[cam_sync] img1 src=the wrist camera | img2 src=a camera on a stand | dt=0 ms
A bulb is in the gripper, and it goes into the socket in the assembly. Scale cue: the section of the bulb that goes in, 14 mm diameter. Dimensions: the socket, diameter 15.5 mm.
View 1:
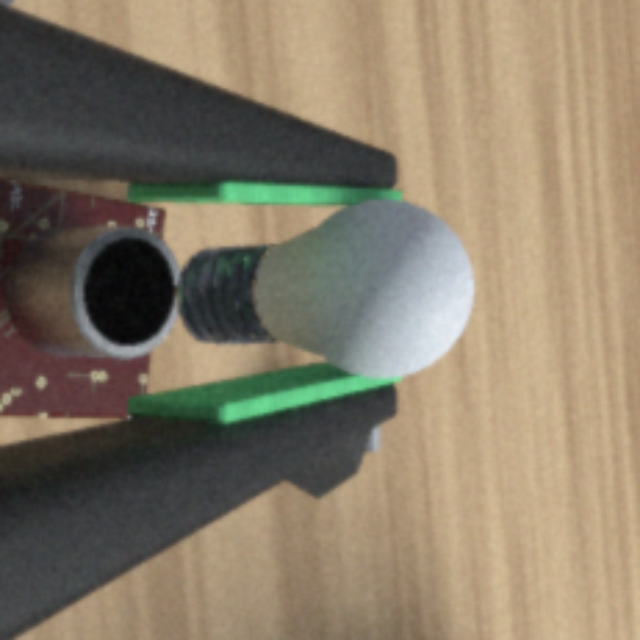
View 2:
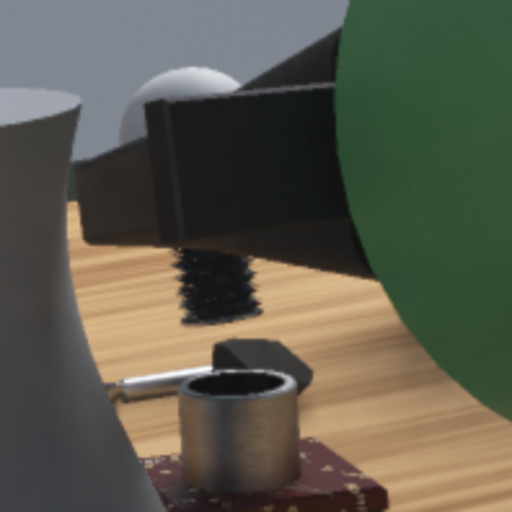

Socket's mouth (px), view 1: (131, 291)
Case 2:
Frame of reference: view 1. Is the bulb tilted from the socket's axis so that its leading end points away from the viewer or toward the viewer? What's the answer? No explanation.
Toward
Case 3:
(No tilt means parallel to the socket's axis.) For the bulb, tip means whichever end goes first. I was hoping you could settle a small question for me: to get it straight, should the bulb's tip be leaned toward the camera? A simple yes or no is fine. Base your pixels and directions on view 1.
No
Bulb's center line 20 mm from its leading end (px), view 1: (325, 290)
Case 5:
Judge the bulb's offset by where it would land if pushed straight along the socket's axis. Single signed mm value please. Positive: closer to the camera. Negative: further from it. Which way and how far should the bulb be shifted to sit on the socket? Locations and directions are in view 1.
5.7
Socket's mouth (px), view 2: (236, 383)
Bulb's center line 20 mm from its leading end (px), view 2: (201, 197)
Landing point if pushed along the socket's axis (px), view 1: (164, 296)
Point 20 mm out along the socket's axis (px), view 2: (229, 259)
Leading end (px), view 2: (222, 320)
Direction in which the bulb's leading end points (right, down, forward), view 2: [0.16, 0.99, -0.03]
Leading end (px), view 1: (206, 296)
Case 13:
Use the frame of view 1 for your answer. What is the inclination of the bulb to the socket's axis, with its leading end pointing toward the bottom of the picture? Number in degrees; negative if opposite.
2.6
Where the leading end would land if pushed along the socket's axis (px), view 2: (225, 375)
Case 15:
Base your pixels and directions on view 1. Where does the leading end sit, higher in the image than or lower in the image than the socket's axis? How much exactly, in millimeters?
0.6 mm lower
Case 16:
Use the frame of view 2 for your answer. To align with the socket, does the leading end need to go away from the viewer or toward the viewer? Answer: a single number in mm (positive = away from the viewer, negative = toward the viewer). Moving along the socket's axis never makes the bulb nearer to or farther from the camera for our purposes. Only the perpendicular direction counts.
-5.5
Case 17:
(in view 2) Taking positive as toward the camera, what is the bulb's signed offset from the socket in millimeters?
-5.5 mm
